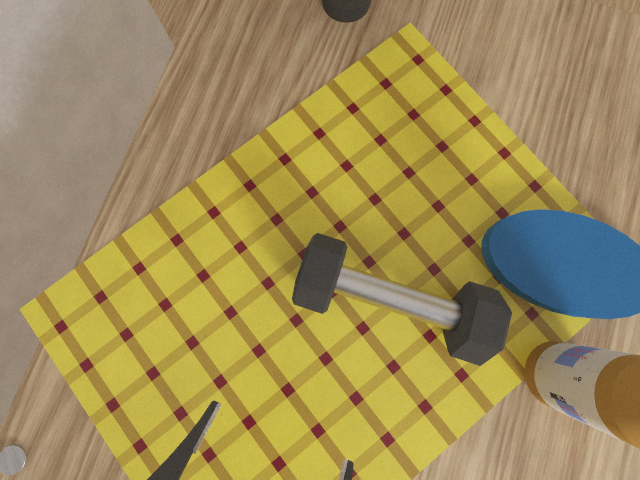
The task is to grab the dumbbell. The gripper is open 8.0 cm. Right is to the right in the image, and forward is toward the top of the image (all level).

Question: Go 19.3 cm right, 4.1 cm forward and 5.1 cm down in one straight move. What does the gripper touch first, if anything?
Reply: The bottle
